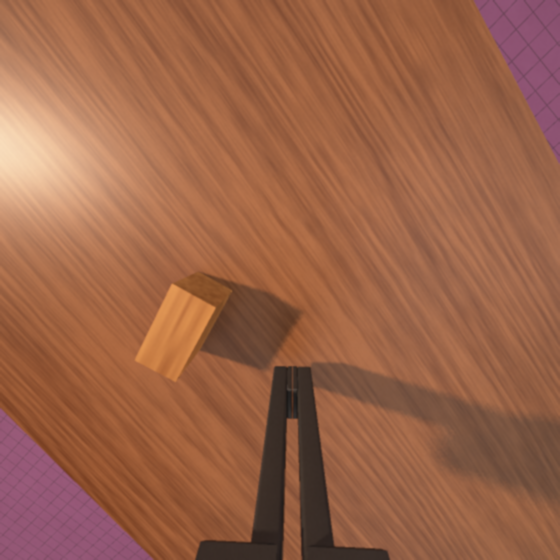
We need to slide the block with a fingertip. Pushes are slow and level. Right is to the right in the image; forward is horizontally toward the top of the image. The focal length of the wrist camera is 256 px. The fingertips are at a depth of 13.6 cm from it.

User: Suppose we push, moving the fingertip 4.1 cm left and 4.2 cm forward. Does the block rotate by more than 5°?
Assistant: Yes.

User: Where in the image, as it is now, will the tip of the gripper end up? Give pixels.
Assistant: (212, 301)

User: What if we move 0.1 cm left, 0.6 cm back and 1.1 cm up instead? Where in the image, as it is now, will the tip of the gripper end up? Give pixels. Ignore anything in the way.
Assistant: (291, 402)

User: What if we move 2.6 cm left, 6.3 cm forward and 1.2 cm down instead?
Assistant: (244, 257)

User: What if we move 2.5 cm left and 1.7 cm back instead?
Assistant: (246, 406)
